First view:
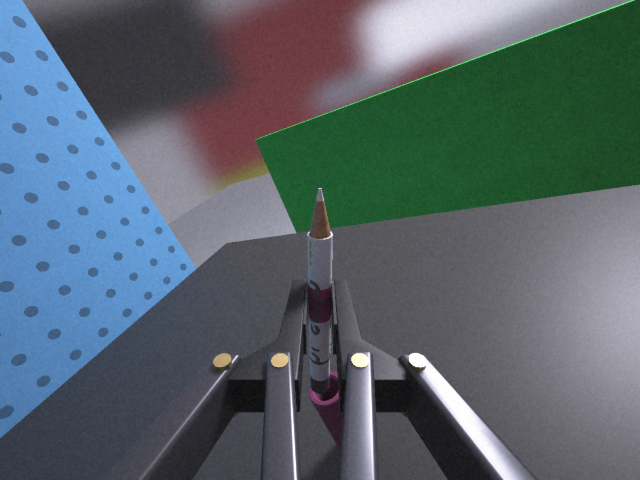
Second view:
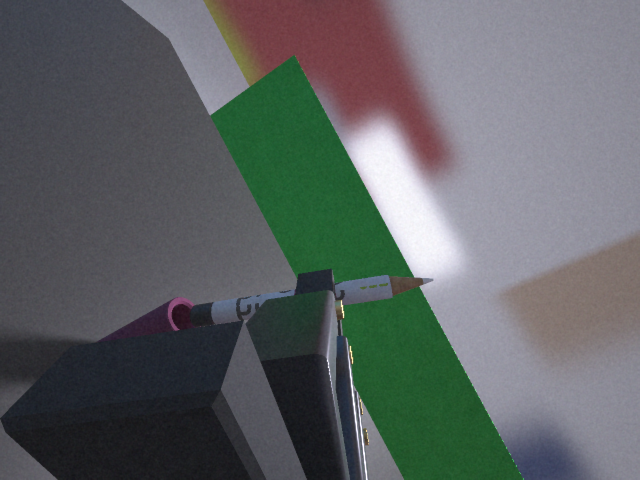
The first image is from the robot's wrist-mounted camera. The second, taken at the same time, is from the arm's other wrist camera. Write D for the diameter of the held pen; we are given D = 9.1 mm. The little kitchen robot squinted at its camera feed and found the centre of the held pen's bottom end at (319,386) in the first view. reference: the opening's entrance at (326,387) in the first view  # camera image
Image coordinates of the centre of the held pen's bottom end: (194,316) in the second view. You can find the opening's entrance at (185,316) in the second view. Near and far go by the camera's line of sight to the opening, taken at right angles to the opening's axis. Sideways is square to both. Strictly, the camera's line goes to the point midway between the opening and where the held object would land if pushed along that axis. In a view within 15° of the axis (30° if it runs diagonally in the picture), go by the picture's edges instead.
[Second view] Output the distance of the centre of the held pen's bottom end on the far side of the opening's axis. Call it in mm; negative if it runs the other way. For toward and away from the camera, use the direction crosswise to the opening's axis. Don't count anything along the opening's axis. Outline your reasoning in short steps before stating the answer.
The second view: leading end at (194,316), opening at (185,316)
The first view: leading end at (319,386), opening at (326,387)
Let g be the gap along the axis, d the offset away from the second view's camera, and s the offset downward in the second view
s ≈ 1.6 mm
In the second view it looks 2.9 mm out along the axis: 0.76 g + 0.65 d = 2.9
In the first view it looks -2.3 mm across the axis (right is positive): 0.74 d + 0.67 s = -2.3
Solving: g = 7.7 mm, d = -4.6 mm
Answer: -4.6

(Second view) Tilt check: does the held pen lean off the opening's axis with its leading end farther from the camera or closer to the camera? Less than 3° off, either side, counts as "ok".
Closer

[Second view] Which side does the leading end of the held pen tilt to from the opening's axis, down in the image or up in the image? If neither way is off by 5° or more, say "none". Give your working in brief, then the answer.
Leading end at (194,316)
50 mm back along its center line: (313,298)
If it were straight, that would be at (295,262)
The difference has a component of 41.2 px down in the image
At about 2.6 px/mm, that's 41.2 / 2.6 = 15.8 mm
Its back end leans asin(15.8 / 50) = 18° that way, so its leading end points up in the image
Answer: Up
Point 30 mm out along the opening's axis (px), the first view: (304,346)
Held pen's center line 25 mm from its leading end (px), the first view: (319,348)
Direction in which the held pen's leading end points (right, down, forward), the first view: [0.00, 0.89, 0.45]
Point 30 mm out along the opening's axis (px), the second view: (240,287)
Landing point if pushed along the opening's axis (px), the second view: (180,323)
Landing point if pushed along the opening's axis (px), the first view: (325,396)
